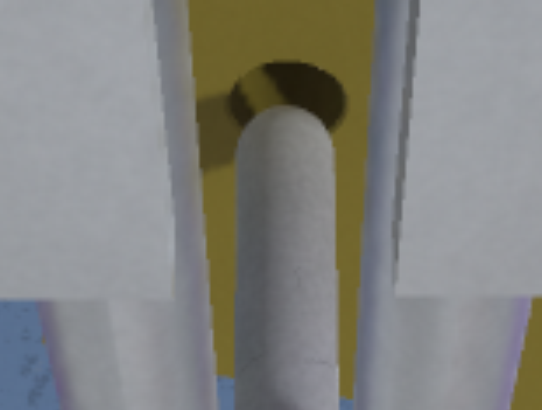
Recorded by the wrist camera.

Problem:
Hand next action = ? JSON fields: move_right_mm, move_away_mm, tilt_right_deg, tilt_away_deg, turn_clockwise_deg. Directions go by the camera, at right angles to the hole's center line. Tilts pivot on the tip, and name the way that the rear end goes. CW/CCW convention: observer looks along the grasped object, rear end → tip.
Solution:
{"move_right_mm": 0.2, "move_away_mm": -0.1, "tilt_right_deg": 0, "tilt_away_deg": 0, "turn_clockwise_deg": 0}
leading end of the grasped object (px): (285, 118)
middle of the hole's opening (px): (286, 105)
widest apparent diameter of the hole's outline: 115 px
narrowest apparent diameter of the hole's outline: 81 px
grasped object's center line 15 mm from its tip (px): (285, 269)
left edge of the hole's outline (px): (229, 106)
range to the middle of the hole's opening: 15.7 cm
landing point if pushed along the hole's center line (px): (284, 106)
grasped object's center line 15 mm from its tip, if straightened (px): (286, 269)
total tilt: 0 degrees
